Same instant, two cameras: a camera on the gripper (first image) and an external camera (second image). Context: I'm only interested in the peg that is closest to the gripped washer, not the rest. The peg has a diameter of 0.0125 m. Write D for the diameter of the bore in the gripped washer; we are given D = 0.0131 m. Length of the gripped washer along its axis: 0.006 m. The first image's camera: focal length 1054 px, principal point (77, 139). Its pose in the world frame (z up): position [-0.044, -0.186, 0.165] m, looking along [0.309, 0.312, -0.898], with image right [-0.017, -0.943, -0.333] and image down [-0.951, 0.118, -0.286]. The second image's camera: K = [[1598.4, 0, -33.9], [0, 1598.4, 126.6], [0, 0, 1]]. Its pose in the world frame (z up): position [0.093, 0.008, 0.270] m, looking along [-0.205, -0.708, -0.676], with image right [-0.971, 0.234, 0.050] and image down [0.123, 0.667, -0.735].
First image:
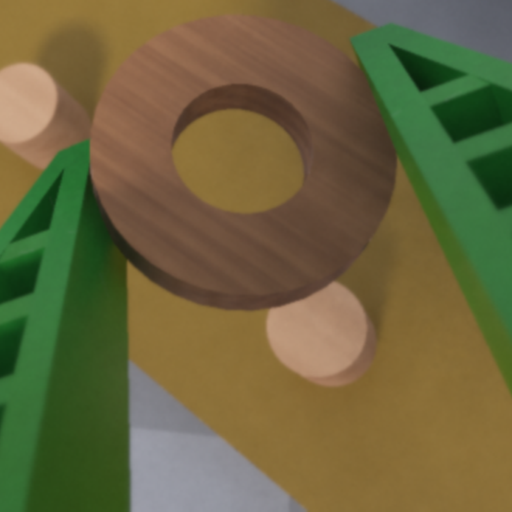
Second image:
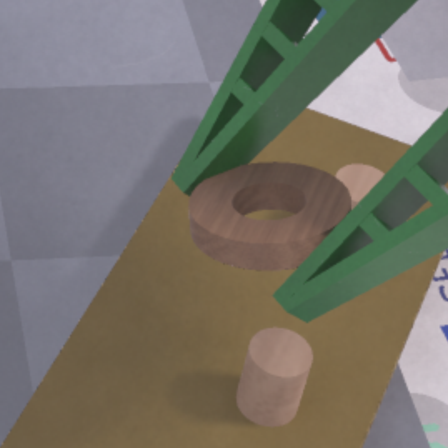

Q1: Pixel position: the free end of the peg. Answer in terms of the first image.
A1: (315, 326)
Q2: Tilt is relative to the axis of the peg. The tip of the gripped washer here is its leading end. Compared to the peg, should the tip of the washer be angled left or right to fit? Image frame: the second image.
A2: Left.
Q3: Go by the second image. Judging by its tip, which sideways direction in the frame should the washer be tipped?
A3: Left
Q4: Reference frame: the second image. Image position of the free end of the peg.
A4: (281, 352)
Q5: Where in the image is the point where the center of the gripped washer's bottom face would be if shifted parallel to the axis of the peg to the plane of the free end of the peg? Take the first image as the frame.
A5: (295, 247)
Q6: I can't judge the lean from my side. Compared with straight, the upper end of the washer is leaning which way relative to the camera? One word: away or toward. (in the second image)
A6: away
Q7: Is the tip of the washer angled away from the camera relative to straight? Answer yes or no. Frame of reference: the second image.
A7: no
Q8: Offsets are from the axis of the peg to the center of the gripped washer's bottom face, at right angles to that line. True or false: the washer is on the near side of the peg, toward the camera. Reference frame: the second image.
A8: True
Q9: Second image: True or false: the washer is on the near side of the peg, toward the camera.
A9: True
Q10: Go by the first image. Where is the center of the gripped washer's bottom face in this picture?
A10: (236, 169)
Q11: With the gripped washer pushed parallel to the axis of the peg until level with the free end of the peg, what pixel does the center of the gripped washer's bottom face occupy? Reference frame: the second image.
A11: (234, 367)
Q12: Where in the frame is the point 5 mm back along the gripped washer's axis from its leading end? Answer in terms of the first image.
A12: (241, 149)
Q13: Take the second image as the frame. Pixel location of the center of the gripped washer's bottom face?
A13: (270, 228)
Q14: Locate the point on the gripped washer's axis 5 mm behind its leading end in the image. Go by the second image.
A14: (269, 204)
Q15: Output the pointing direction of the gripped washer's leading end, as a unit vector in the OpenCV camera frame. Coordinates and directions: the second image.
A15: [0.12, 0.88, 0.45]
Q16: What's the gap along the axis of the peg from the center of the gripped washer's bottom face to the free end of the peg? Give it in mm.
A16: 39.0 mm
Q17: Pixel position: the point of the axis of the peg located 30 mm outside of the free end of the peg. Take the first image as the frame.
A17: (277, 289)
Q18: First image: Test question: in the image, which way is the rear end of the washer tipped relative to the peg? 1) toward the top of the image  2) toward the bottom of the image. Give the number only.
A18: 1
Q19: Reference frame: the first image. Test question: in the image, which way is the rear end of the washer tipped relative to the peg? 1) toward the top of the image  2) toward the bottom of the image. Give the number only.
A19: 1
